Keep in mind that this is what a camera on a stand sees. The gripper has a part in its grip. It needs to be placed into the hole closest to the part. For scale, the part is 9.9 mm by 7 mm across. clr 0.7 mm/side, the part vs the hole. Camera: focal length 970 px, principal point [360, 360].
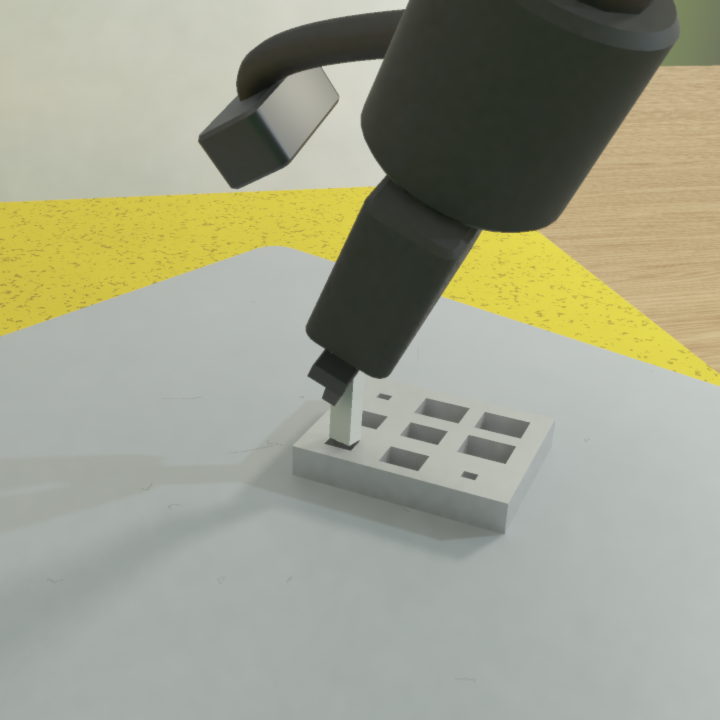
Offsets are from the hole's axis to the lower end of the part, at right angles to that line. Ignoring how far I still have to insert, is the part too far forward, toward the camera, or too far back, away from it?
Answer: It's too far back.

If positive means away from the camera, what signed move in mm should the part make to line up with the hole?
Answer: -1.4 mm

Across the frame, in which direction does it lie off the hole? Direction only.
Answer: right

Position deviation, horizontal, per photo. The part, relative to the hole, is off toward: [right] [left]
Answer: Right

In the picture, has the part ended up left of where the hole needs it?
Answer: No

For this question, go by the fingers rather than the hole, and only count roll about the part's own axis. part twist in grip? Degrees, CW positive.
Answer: +14°

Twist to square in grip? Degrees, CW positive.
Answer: -14°

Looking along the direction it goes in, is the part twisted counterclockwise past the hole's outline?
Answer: No.

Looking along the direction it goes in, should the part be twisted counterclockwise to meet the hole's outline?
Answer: Yes.
